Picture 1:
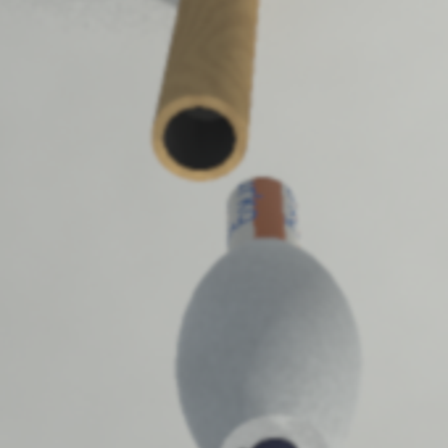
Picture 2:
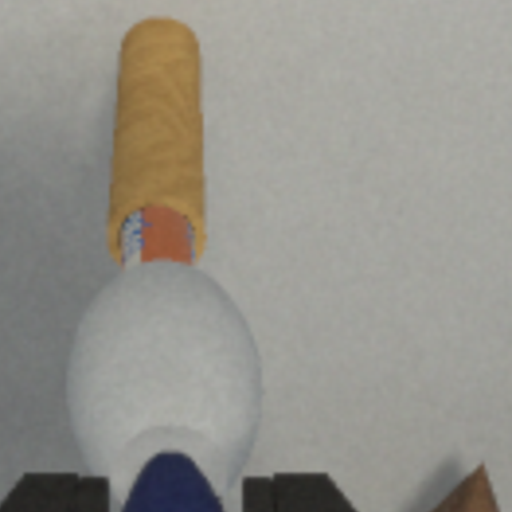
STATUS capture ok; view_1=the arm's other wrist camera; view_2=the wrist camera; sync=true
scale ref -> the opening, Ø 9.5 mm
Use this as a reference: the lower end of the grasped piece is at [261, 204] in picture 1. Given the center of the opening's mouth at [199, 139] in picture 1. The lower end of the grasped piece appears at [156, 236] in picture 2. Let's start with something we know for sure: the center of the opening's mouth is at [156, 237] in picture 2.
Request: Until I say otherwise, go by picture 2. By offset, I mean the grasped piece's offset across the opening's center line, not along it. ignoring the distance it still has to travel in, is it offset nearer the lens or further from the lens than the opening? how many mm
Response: nearer the lens, 8 mm
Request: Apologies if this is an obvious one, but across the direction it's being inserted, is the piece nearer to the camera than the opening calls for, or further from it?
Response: nearer
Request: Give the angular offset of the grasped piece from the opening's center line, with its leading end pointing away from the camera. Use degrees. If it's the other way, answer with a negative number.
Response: +4
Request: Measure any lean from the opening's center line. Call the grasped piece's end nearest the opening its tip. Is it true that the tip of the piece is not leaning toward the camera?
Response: Yes
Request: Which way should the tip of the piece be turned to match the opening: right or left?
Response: Right
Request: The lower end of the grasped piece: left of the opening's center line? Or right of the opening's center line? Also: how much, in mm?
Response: 0 mm
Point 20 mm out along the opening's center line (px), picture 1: [186, 229]
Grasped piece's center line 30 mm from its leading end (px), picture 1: [270, 386]
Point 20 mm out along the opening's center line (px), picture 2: [154, 346]
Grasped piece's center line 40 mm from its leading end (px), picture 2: [169, 480]
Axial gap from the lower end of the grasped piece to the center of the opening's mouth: 12 mm
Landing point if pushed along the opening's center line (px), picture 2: [158, 178]
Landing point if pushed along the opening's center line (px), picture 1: [264, 153]
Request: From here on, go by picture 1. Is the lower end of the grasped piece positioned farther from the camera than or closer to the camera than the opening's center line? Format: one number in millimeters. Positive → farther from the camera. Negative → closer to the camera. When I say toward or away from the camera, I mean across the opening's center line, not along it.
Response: +1
